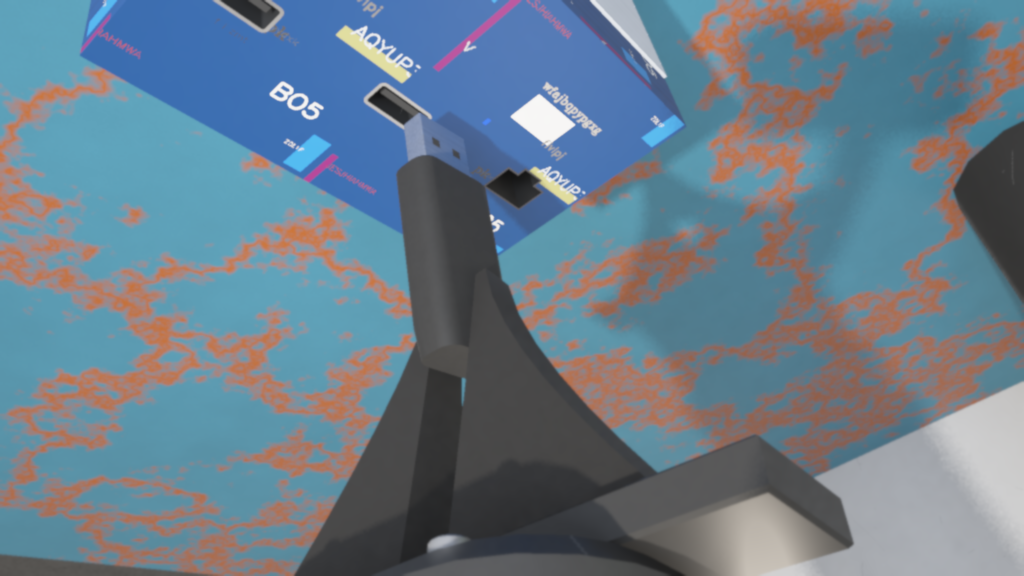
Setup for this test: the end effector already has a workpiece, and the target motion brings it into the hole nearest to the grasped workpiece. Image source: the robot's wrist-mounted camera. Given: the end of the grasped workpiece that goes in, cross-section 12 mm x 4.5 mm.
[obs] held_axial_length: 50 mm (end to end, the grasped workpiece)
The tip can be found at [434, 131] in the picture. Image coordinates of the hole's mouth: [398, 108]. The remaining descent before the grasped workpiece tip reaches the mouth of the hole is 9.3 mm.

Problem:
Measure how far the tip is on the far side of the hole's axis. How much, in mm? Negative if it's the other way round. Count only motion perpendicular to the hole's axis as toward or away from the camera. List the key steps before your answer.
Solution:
Tip at [434, 131], hole at [398, 108]
Gap along the axis ≈ 9.3 mm
Pushed straight in, it lands at [428, 99]
Its miss has a component of 4.5 px to the near side
Scale that way ≈ 3.94 px/mm
Offset = 4.5 / 3.94 = 1.1 mm
Final answer: -1.1

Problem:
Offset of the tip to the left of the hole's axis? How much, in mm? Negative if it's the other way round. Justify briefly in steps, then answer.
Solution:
Tip at [434, 131], hole at [398, 108]
Gap along the axis ≈ 9.3 mm
Pushed straight in, it lands at [428, 99]
Its miss has a component of 31.1 px right
Scale that way ≈ 5.08 px/mm
Offset = 31.1 / 5.08 = 6.1 mm
Final answer: -6.1

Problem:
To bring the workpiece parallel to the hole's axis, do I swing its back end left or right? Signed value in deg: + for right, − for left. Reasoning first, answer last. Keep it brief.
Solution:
Tip at [434, 131]
30 mm back along its center line: [453, 262]
If it were straight, that would be at [456, 252]
The difference has a component of 4.1 px left
At about 5.87 px/mm, that's 4.1 / 5.87 = 0.7 mm
Its back end leans asin(0.7 / 30) = 1° that way, so its tip points right
Final answer: 1

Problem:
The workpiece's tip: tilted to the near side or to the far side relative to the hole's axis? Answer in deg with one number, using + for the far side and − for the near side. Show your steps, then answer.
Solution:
Tip at [434, 131]
30 mm back along its center line: [453, 262]
If it were straight, that would be at [456, 252]
The difference has a component of 10.0 px to the far side
At about 3.65 px/mm, that's 10.0 / 3.65 = 2.7 mm
Its back end leans asin(2.7 / 30) = 5° that way, so its tip points to the near side
Final answer: -5

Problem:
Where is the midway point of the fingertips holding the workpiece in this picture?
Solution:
[468, 291]

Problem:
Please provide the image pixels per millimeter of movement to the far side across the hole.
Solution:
3.9

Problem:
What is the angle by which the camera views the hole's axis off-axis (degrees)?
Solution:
41°

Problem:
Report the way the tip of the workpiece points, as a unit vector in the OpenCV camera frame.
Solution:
[-0.16, -0.85, 0.51]

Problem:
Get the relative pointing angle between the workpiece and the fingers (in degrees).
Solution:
13°

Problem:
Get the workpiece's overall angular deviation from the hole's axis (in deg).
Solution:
5°
